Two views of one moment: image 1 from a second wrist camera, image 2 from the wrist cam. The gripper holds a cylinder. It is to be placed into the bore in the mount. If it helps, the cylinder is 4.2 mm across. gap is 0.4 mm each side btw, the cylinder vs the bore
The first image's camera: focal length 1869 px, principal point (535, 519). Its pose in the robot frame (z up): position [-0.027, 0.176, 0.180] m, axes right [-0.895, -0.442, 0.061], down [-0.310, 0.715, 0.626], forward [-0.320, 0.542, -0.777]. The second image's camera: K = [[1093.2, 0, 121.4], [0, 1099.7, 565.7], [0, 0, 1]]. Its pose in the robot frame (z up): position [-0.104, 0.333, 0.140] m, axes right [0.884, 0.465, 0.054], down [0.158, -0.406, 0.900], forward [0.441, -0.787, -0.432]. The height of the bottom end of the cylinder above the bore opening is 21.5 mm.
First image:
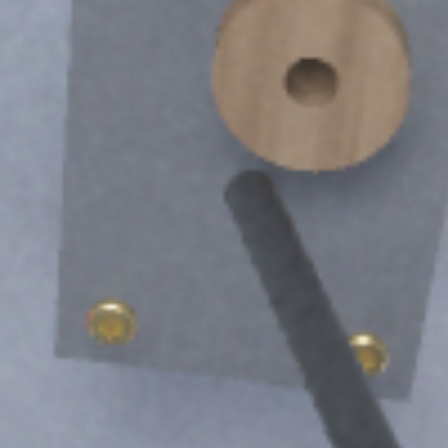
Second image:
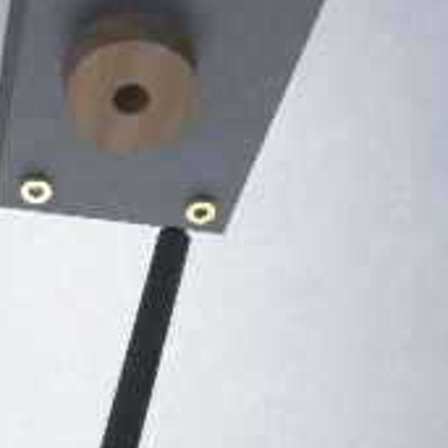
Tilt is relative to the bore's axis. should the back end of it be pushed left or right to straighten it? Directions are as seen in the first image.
left
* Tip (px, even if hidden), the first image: (248, 190)
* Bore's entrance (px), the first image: (311, 82)
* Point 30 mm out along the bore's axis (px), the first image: (298, 257)
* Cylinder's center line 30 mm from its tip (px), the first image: (344, 400)
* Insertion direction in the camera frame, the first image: [-0.06, -0.63, 0.78]
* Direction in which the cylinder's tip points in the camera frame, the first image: [-0.33, -0.60, 0.73]
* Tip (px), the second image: (175, 235)
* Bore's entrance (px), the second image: (131, 99)
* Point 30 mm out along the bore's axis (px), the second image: (146, 283)
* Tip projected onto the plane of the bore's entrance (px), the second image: (162, 107)
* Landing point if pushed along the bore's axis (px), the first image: (262, 70)
